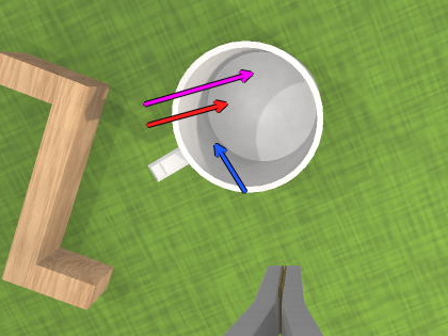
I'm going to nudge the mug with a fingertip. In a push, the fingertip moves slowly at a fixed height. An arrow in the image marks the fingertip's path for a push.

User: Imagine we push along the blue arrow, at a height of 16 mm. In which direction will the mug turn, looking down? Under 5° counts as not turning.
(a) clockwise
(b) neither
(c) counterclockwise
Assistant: a

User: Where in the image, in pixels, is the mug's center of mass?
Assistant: [249, 115]
